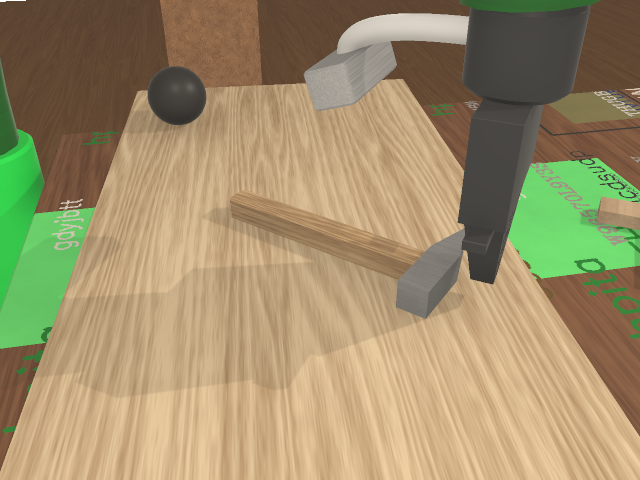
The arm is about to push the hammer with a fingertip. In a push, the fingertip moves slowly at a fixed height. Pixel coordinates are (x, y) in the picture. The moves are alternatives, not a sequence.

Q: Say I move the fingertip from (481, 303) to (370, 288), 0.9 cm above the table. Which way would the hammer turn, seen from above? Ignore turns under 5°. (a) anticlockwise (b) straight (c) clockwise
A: c

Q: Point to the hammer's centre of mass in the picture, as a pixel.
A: (420, 268)

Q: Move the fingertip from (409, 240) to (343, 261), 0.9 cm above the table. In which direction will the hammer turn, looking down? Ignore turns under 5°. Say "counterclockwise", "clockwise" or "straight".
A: counterclockwise

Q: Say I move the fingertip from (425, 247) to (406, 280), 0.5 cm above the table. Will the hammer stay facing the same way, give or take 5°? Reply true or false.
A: false

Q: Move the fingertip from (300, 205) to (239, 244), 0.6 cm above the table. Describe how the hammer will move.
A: It slides, and turns counterclockwise by about 30° (seen from above).

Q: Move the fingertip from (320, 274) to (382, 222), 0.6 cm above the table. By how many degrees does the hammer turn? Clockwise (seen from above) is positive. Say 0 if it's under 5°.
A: 48

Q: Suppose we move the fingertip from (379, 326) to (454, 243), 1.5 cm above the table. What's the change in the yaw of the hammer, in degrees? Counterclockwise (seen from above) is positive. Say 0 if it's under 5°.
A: 36

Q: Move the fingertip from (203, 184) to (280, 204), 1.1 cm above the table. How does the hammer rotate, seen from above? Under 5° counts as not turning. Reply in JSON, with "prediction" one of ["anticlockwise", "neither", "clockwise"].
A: {"prediction": "neither"}
